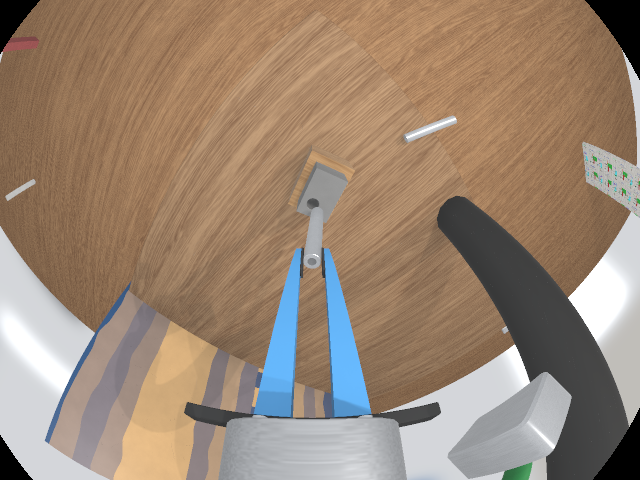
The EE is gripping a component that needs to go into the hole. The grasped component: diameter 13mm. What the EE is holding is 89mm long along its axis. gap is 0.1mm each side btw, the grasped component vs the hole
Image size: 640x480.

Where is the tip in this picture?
(317, 212)
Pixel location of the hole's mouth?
(312, 204)
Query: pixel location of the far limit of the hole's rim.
(312, 209)
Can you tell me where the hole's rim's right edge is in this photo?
(318, 204)
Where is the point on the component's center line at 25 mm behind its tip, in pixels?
(316, 222)
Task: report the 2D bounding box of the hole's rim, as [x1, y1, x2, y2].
[306, 198, 318, 209]
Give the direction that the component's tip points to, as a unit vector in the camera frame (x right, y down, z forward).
[0.06, -0.51, 0.86]
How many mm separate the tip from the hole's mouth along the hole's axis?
Hard to tell at this size: probably 3 to 29 mm. A closer look would settle it.
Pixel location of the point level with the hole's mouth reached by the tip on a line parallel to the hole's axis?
(317, 208)
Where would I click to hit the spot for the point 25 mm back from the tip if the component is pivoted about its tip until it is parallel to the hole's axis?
(317, 223)
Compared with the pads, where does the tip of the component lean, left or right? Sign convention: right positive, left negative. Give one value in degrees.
3.5
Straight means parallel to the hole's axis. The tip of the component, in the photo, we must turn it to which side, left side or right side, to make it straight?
left
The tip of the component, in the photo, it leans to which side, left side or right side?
right
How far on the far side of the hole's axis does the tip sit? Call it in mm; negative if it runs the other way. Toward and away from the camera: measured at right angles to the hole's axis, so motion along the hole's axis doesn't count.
4.9
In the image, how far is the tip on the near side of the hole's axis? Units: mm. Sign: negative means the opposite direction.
-4.9
